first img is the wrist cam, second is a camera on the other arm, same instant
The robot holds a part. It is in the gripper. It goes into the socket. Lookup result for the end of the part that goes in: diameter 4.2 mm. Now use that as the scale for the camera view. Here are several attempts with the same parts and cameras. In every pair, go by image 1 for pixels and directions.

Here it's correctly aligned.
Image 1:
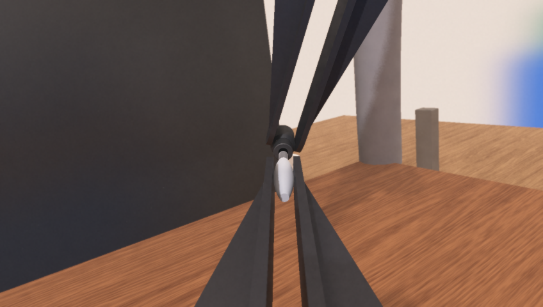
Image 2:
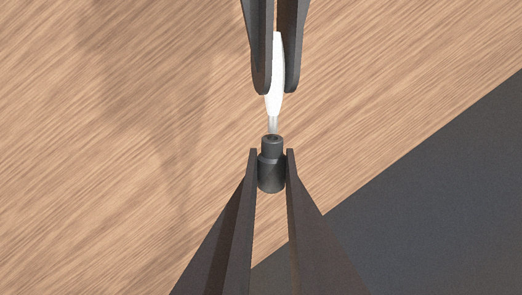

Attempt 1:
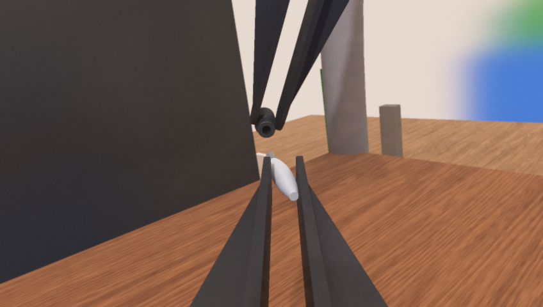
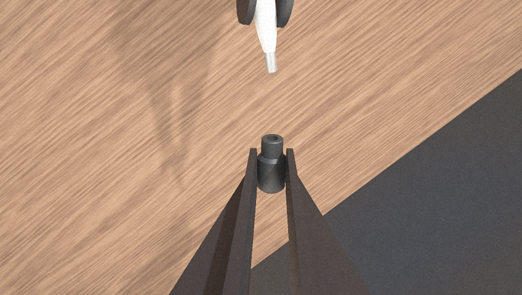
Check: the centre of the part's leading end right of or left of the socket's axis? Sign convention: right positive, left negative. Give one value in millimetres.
-1
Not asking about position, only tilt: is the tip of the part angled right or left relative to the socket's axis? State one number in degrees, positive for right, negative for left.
-8.7
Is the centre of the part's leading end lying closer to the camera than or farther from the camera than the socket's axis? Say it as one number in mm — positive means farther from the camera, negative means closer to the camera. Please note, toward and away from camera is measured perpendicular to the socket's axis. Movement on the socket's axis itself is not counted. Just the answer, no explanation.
3

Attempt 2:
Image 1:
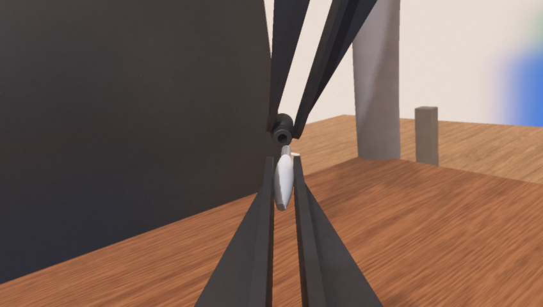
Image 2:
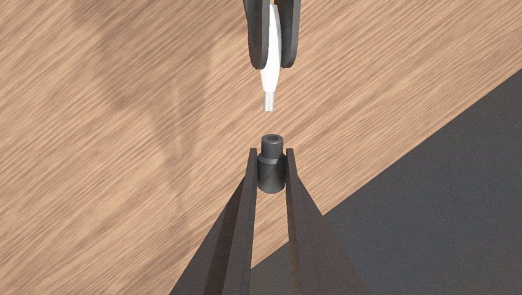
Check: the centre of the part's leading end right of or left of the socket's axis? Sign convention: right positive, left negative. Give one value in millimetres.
2
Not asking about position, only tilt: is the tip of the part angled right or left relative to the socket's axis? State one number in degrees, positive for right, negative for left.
4.2
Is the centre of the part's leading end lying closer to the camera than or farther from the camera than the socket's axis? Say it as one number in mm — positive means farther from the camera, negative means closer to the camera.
1
